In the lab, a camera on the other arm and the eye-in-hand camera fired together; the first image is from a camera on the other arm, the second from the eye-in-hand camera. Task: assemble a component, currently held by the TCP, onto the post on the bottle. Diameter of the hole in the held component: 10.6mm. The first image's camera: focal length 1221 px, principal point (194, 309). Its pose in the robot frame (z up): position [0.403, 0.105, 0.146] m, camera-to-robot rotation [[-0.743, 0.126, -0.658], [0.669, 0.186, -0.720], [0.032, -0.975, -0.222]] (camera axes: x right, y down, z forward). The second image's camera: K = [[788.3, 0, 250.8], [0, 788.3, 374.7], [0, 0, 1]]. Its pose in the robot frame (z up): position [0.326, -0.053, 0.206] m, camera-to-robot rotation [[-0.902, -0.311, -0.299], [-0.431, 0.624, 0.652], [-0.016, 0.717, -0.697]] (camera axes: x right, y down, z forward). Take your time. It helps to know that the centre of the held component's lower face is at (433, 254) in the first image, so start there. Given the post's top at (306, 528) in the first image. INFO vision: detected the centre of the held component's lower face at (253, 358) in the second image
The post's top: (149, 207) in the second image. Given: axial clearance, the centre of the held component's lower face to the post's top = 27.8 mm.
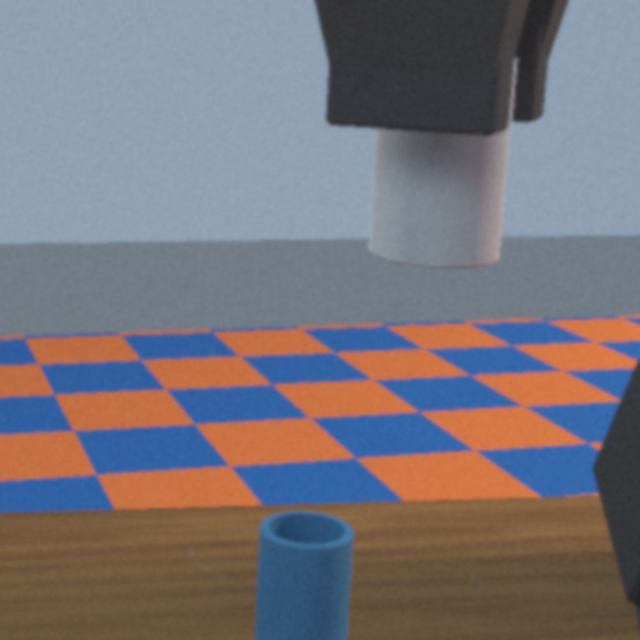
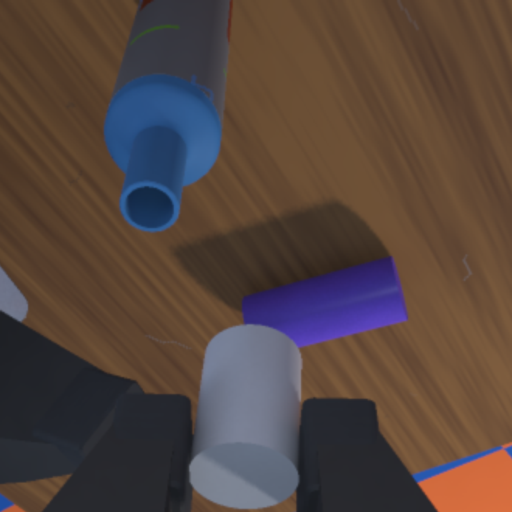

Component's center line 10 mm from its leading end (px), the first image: (439, 166)
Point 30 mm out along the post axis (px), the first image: (322, 252)
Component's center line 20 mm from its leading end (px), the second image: (244, 465)
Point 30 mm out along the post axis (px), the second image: (126, 328)
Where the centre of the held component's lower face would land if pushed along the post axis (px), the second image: (255, 246)
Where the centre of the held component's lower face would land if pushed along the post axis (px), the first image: (415, 486)

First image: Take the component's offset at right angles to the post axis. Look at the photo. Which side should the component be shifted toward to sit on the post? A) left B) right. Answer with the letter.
A

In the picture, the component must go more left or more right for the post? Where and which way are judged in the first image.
More left

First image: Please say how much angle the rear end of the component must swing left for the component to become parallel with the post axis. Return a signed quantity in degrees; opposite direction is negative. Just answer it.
0

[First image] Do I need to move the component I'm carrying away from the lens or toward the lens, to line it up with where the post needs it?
I need to move it toward the lens.

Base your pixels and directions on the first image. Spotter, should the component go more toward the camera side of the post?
Yes
